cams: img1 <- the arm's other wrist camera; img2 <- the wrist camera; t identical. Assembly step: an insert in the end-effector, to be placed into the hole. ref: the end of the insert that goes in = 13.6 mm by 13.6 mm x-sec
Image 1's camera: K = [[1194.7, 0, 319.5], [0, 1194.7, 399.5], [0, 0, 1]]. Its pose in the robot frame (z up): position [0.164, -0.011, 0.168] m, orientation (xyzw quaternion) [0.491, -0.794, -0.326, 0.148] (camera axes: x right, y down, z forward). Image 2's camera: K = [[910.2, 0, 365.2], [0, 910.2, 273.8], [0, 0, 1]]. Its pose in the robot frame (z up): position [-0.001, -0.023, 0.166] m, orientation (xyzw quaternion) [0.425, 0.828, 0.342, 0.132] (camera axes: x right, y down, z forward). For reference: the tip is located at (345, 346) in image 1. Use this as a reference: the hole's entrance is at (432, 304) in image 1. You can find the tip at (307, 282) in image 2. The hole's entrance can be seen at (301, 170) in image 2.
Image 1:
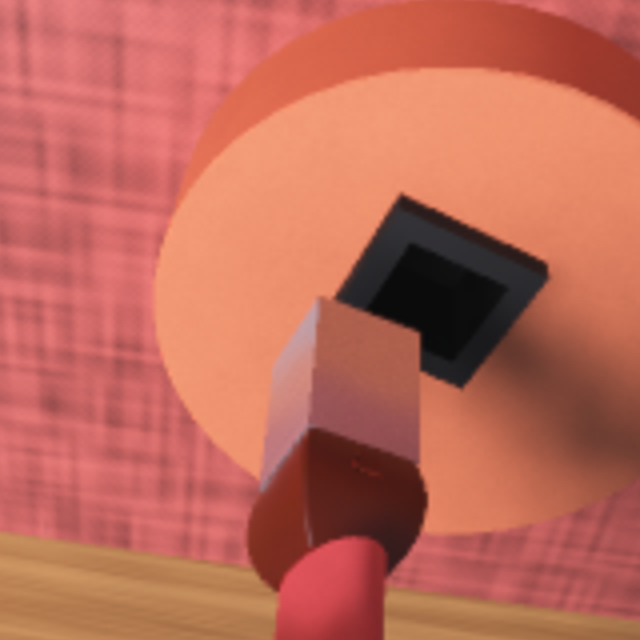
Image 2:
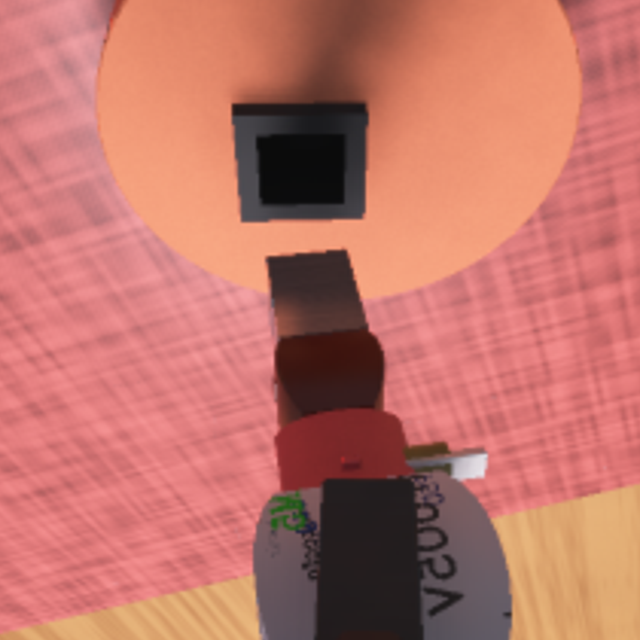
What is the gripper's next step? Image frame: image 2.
Swing the insert's tail end 6° to the left and 4° further from the camera, pivoting on its tip. Move the insert 11.8 mm nearer to the camera. Then push it straight in.
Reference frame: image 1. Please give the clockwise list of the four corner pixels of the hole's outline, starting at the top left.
(410, 241), (510, 287), (452, 362), (357, 321)
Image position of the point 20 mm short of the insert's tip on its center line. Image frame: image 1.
(337, 475)
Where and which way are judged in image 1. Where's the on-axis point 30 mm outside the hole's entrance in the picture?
(428, 459)
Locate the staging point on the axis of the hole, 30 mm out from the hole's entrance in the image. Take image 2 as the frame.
(305, 290)
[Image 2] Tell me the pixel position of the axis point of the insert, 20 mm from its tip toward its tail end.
(324, 363)
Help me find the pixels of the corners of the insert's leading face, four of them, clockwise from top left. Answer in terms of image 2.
(267, 256), (344, 248), (344, 307), (270, 315)
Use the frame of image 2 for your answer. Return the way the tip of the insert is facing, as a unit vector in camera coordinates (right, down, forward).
[-0.18, -0.61, 0.77]
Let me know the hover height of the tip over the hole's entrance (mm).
15.8
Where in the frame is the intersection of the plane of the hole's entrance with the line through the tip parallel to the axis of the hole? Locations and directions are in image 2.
(304, 223)
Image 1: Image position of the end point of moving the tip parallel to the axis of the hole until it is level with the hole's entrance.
(353, 271)
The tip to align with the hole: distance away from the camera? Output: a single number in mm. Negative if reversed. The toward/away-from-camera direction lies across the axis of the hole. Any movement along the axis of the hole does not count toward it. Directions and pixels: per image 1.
4.7
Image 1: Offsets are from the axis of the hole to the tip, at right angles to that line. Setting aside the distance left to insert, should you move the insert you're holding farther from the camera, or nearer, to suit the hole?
Farther
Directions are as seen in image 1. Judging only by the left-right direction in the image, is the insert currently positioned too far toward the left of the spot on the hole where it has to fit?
Yes
